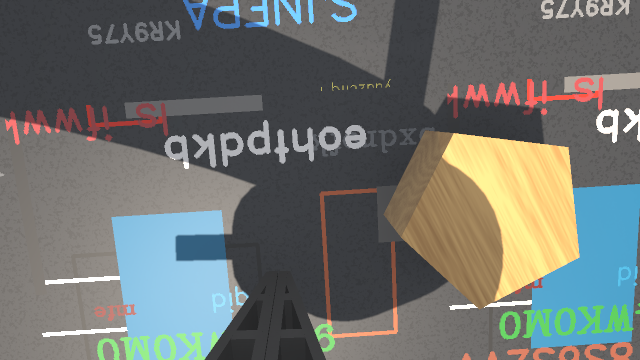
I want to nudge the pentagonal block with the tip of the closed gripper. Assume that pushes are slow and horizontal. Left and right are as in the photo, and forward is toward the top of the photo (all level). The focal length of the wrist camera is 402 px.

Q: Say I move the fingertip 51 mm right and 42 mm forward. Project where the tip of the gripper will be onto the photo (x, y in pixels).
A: (429, 166)

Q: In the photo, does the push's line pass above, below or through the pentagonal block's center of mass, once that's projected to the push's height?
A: Above it

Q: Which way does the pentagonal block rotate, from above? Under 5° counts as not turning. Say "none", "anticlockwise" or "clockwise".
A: clockwise
